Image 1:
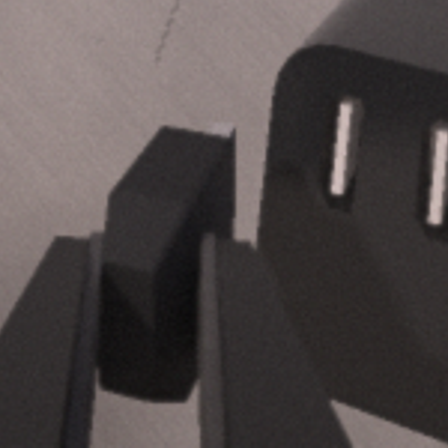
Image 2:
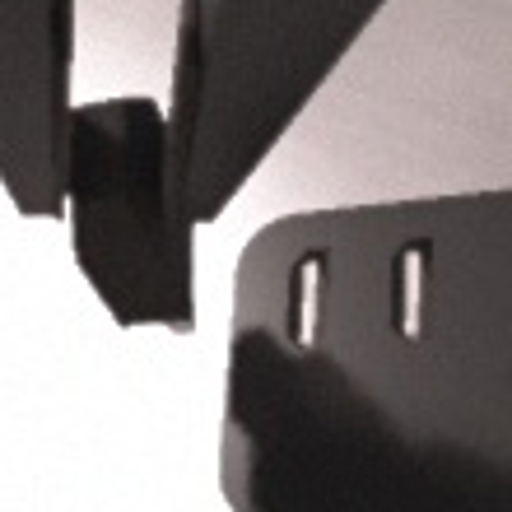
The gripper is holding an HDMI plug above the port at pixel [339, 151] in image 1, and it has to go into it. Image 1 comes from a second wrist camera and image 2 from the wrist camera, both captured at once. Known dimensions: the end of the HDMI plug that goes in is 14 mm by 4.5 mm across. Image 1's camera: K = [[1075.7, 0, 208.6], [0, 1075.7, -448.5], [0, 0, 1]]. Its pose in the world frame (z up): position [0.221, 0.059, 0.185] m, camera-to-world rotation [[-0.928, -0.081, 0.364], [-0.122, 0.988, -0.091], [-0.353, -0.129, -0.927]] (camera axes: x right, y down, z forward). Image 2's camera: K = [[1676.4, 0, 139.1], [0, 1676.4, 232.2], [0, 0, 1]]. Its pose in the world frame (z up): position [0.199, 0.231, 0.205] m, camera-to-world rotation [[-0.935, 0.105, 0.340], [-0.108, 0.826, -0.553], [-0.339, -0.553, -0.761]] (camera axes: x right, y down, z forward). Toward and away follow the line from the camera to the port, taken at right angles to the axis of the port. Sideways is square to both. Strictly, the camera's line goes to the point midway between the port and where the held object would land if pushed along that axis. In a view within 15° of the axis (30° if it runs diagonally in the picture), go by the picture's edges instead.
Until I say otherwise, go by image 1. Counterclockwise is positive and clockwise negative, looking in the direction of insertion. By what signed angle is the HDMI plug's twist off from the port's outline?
+5°

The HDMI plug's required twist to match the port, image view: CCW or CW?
CW

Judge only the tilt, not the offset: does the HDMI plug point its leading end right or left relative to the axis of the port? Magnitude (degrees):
2 deg left

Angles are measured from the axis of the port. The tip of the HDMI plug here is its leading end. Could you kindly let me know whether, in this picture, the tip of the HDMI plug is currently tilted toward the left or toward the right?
The tip is tilted toward the left.
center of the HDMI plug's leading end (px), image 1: (219, 177)
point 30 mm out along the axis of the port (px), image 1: (271, 261)
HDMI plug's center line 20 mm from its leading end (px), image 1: (163, 269)
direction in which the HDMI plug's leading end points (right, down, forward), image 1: [0.31, 0.05, 0.95]
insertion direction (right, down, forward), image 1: [0.35, 0.13, 0.93]
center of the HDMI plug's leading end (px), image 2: (178, 286)
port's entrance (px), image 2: (307, 298)
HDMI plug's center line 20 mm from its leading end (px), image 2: (127, 201)
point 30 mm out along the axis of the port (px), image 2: (234, 154)
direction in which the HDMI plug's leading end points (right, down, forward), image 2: [0.30, 0.49, 0.82]
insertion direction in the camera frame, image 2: [0.34, 0.55, 0.76]
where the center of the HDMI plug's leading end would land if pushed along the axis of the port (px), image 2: (204, 328)
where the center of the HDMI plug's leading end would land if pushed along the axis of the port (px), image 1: (244, 147)
